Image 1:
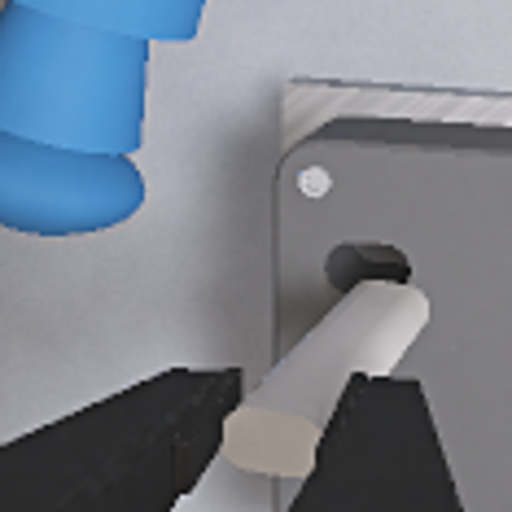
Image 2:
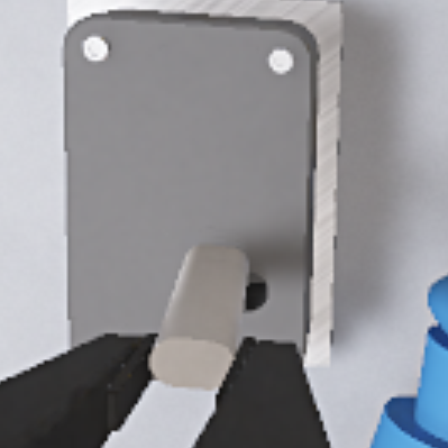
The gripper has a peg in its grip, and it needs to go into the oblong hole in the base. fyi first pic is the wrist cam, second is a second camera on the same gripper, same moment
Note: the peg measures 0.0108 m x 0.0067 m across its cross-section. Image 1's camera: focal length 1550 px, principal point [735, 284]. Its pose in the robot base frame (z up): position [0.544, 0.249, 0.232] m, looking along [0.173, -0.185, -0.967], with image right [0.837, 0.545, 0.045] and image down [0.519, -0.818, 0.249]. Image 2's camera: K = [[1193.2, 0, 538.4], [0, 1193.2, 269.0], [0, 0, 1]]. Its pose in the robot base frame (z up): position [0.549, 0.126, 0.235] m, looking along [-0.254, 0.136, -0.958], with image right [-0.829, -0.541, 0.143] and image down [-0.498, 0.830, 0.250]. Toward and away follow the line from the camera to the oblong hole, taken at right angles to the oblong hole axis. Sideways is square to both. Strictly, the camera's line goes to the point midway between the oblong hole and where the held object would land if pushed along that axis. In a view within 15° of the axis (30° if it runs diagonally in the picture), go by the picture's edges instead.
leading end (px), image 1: [389, 306]
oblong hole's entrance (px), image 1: [367, 269]
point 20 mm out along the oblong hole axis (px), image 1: [337, 309]
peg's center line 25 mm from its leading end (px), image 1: [341, 361]
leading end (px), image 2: [217, 264]
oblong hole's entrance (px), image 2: [235, 291]
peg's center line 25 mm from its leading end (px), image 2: [207, 305]
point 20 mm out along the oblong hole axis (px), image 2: [222, 325]
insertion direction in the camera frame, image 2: [-0.14, -0.25, 0.96]
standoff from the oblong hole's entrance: 0.4 mm
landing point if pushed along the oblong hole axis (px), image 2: [217, 264]
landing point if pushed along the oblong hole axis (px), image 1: [389, 305]
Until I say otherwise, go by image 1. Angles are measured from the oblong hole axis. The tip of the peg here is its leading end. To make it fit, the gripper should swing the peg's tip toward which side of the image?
Left
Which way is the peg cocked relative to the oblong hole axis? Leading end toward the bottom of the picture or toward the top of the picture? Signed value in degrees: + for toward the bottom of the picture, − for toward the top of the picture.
0
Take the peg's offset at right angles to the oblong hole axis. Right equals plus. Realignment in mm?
-2.6 mm
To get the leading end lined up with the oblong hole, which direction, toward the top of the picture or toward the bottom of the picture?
up
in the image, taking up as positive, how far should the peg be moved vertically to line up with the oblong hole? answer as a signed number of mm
+5.0 mm
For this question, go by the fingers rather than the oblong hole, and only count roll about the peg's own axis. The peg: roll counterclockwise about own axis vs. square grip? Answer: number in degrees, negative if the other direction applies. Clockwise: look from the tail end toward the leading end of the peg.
-6
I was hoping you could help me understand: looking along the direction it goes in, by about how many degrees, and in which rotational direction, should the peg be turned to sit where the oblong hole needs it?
6° counterclockwise
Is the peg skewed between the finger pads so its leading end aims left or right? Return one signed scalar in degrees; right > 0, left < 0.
6
